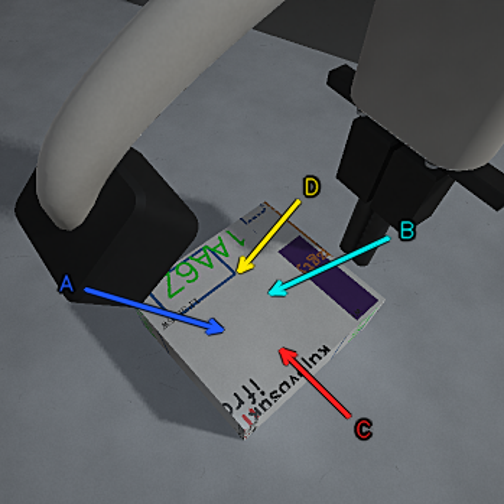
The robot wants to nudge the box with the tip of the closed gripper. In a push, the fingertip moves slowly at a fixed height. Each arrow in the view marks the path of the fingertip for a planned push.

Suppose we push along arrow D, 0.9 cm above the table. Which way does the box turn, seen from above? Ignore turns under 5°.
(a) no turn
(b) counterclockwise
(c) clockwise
b
